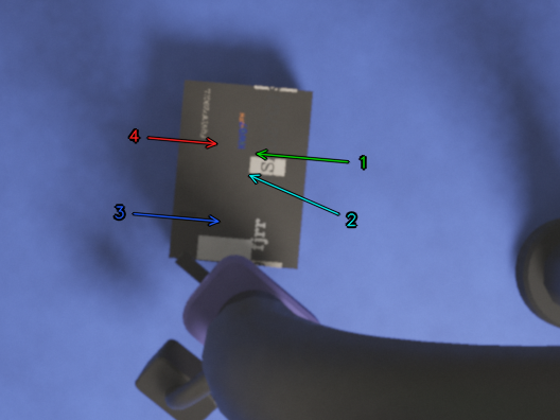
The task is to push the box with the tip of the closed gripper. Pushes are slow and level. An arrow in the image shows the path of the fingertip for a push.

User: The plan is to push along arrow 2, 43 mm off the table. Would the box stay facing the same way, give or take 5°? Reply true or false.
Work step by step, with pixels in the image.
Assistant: The push goes from [338, 214] to [250, 175].
In the image, it goes mostly left.
The center of mass is at [240, 175].
The push's line passes through the center of mass.
Pushing left, through the center of mass, slides it with almost no turn.
Answer: true
